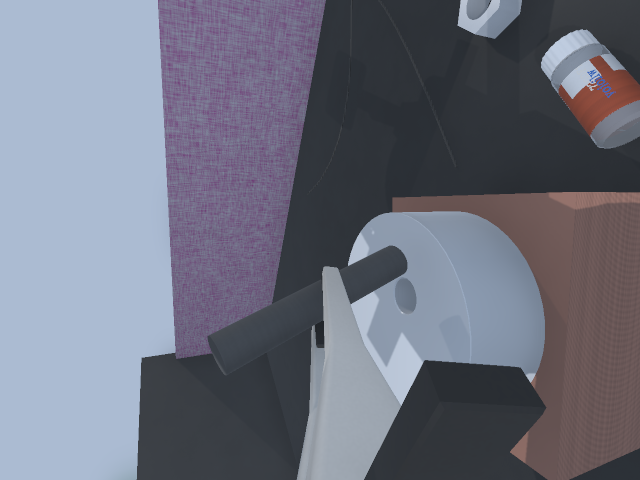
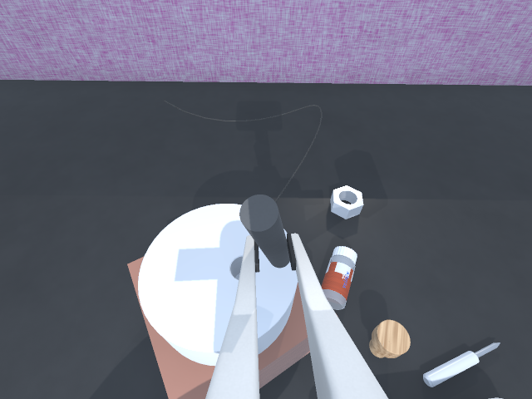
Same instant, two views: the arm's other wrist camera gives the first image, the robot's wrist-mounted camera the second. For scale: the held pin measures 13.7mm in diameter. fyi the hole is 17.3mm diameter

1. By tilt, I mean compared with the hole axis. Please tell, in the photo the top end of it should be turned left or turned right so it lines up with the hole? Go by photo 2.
right

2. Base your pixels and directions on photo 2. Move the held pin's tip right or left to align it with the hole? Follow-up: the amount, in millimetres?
left, 23 mm

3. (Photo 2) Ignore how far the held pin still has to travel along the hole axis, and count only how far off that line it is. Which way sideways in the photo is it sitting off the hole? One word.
right

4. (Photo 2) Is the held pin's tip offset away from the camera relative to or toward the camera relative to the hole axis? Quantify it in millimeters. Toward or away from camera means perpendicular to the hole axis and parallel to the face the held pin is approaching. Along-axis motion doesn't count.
0 mm

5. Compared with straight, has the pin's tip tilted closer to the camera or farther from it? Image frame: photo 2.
Farther from the camera.
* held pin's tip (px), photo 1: (395,260)
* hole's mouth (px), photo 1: (404,296)
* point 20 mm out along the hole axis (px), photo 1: (368,300)
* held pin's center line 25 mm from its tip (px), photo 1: (351,283)
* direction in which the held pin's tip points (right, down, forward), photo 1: [0.80, -0.34, 0.49]
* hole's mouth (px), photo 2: (243,267)
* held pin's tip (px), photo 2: (279,256)
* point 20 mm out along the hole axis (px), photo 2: (241,252)
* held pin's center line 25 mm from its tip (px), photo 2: (275,248)
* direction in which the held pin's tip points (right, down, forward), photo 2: [0.14, 0.38, 0.91]
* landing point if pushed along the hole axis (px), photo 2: (278,266)
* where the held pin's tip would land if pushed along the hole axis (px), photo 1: (420,258)

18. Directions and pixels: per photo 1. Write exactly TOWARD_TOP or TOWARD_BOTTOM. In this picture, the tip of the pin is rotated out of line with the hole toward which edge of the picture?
TOWARD_TOP

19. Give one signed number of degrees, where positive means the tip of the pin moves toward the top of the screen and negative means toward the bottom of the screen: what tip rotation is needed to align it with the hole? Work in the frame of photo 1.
-18.7
